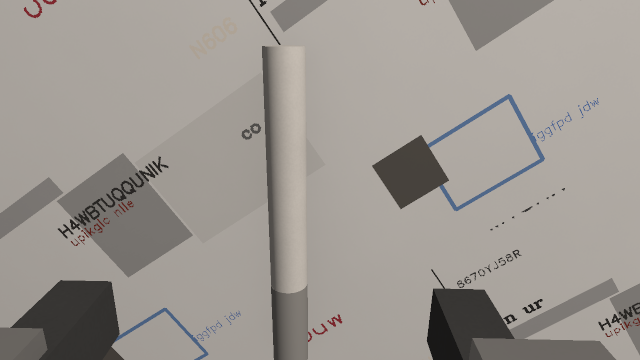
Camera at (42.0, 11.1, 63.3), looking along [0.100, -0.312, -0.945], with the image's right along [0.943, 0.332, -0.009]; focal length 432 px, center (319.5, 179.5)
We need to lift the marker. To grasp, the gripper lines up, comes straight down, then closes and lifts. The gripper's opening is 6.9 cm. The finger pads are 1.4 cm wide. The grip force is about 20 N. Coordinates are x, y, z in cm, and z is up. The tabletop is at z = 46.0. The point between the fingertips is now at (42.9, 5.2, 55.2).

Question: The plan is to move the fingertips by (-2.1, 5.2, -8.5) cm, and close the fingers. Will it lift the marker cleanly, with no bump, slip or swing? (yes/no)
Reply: yes

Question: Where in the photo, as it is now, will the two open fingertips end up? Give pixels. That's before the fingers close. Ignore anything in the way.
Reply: (191, 34) and (381, 37)

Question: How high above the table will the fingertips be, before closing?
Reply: 0.8 cm
